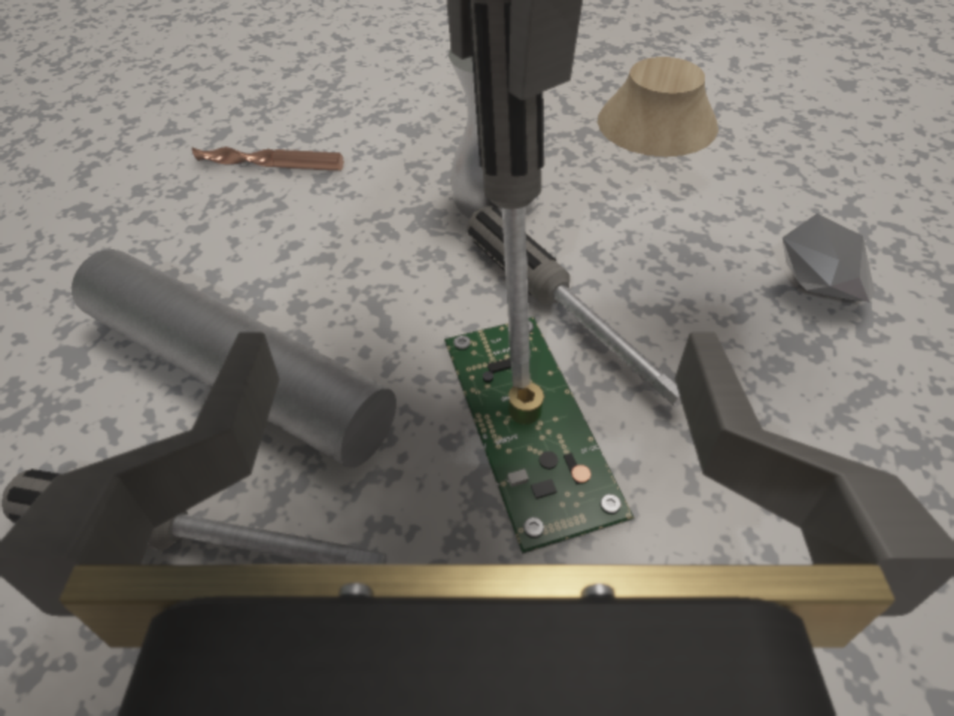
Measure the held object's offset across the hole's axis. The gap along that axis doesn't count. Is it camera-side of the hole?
No.
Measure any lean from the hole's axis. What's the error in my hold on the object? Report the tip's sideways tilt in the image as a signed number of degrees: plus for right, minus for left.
4.1°
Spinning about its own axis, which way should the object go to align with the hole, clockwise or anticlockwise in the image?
It should go clockwise.
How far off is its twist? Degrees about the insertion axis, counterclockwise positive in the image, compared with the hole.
+18.6
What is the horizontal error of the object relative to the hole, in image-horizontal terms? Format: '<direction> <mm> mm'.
left 2 mm
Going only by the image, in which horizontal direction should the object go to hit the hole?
Rightward
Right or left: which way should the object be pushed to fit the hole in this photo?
It should be pushed to the right.
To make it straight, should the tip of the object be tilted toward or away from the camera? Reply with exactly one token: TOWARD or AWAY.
AWAY
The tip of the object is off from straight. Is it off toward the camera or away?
toward
